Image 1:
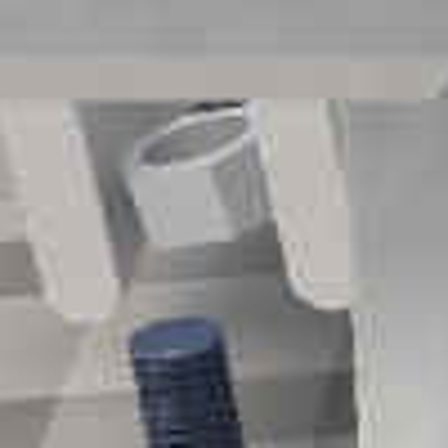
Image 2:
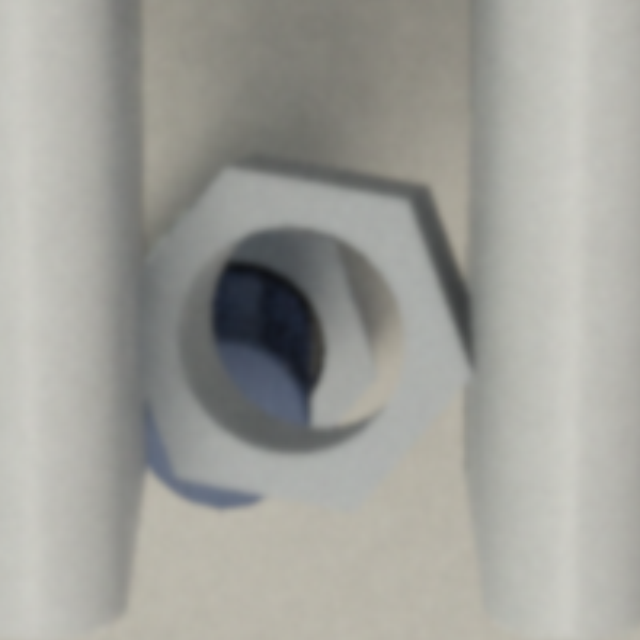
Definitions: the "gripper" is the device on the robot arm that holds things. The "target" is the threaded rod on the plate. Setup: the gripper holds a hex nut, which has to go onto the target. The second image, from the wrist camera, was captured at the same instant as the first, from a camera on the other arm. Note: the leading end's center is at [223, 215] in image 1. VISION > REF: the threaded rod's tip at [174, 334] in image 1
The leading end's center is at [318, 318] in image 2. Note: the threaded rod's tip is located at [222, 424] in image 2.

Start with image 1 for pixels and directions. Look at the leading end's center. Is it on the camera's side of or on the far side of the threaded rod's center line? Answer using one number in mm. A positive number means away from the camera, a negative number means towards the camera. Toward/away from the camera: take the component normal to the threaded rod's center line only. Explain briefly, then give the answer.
Leading end at [223, 215], threaded rod at [174, 334]
Gap along the axis ≈ 6.0 mm
Pushed straight on, it lands at [239, 303]
Its miss has a component of 20.3 px away from the camera
Scale that way ≈ 6.11 px/mm
Offset = 20.3 / 6.11 = 3.3 mm
Answer: +3.3
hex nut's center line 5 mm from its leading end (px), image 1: [195, 142]
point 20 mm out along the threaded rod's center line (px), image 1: [113, 30]
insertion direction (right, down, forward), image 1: [0.06, 0.89, 0.46]
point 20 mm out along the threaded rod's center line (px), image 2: [201, 542]
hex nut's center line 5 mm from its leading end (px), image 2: [291, 340]
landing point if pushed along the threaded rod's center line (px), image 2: [319, 294]
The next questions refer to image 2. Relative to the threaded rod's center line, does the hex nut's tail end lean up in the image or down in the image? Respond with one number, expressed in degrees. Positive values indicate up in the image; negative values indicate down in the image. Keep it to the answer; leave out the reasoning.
0
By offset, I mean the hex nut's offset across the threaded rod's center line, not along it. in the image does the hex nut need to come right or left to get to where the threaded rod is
left
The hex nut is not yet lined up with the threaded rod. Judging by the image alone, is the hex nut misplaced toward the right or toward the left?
Toward the right
